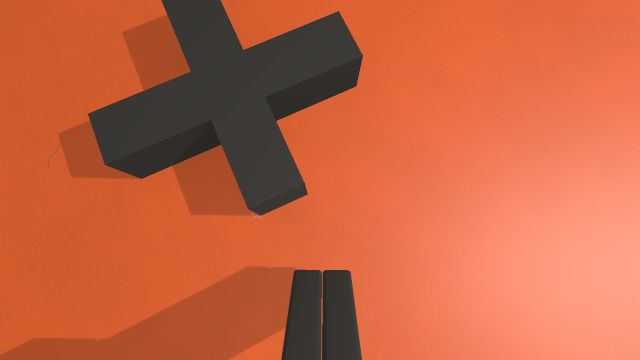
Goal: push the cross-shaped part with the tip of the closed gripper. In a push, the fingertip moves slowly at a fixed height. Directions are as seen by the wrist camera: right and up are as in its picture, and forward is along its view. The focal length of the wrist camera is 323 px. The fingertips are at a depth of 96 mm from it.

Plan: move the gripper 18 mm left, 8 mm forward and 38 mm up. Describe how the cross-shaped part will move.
It slides along with almost no turn.

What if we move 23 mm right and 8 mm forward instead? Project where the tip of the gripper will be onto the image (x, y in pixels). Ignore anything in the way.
(393, 282)
